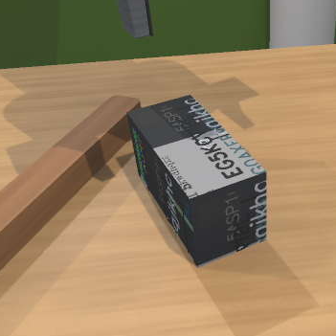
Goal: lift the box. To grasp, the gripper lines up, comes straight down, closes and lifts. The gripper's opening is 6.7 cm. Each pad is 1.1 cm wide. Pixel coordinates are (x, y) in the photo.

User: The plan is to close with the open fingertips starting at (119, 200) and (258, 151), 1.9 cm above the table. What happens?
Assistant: It's held firmly, and lifts cleanly.
